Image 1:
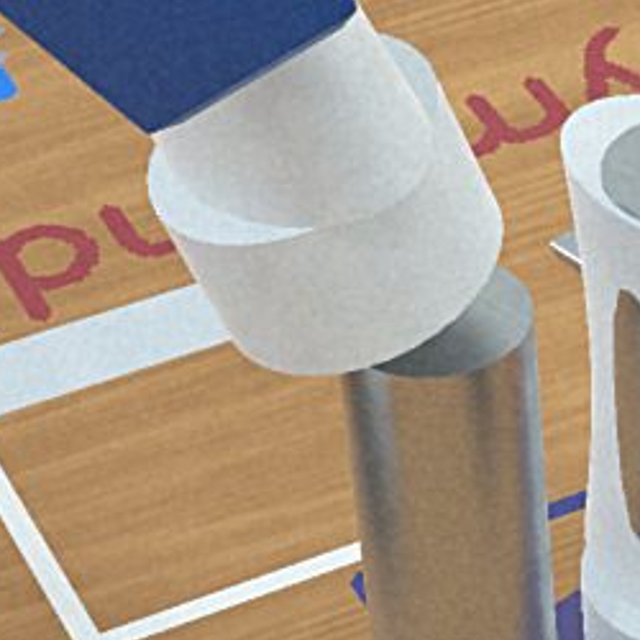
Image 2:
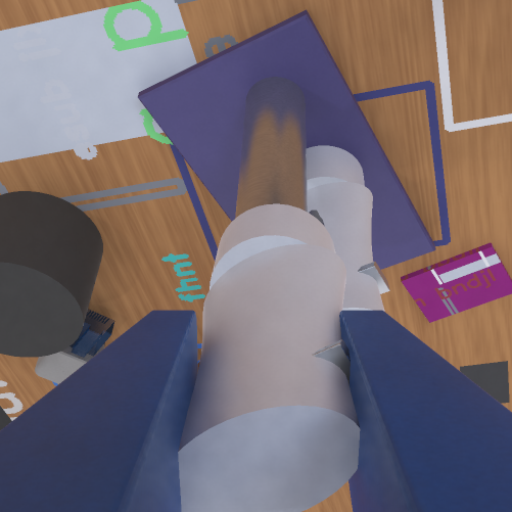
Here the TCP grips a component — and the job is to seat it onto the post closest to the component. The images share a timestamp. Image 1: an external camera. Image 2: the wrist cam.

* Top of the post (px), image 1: (433, 314)
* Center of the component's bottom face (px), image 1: (363, 268)
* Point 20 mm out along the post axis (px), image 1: (413, 113)
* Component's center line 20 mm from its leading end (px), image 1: (266, 86)
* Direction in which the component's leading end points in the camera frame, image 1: [0.25, 0.65, 0.72]
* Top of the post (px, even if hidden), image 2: (270, 259)
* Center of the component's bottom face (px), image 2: (276, 257)
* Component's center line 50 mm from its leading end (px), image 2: (264, 415)
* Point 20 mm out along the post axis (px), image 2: (267, 331)
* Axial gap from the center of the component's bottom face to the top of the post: 0.0047 m
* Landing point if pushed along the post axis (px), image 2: (276, 241)
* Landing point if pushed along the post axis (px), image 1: (368, 314)

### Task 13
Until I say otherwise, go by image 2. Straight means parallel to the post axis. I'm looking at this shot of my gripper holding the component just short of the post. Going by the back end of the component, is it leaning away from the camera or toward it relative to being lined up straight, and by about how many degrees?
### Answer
Toward the camera, 17°

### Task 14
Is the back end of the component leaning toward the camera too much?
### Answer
Yes

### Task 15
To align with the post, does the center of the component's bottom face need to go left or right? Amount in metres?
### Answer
Left, 0.0013 m

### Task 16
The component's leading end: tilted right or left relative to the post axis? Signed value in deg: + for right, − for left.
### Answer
1

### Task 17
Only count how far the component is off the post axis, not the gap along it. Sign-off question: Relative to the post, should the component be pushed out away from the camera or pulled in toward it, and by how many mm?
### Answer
Out away from the camera, 5.1 mm

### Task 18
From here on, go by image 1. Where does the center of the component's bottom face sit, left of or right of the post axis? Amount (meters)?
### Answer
Left, 0.0052 m
